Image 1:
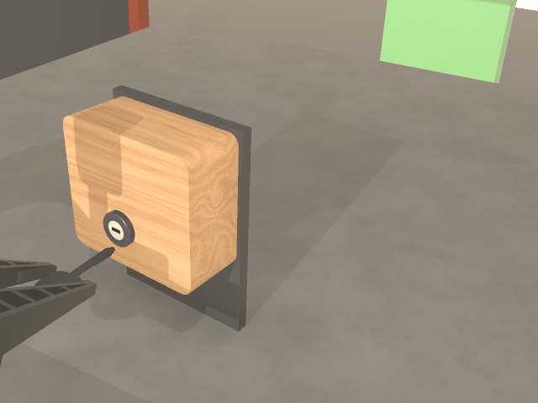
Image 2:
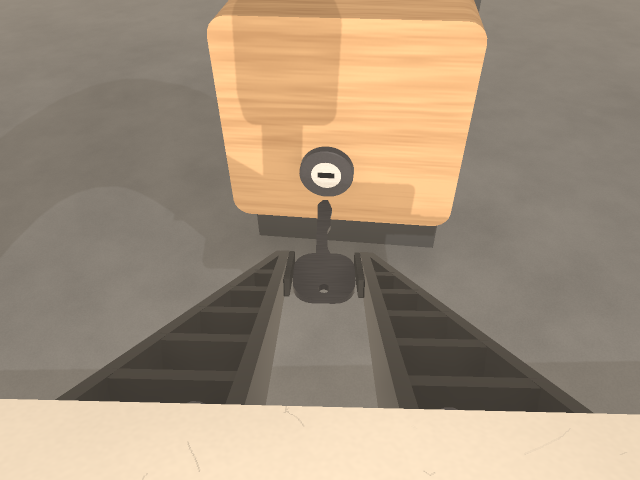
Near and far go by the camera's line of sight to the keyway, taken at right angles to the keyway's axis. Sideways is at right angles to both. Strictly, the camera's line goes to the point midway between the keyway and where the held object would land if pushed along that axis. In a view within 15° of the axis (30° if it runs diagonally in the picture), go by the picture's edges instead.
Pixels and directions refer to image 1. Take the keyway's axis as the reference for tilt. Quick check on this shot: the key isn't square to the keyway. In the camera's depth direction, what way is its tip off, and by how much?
Away from the camera, 4.4°

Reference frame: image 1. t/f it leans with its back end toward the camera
true

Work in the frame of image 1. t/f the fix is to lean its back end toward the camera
false

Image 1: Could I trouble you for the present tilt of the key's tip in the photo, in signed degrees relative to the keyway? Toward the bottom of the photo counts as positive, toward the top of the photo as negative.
-3.8°

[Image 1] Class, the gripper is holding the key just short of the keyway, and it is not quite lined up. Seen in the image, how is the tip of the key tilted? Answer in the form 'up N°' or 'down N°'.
up 3.8°

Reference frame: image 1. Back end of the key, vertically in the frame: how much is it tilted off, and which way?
3.8°, down

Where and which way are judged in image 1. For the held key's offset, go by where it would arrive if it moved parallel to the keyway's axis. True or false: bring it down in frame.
False

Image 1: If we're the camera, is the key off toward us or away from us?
away from us
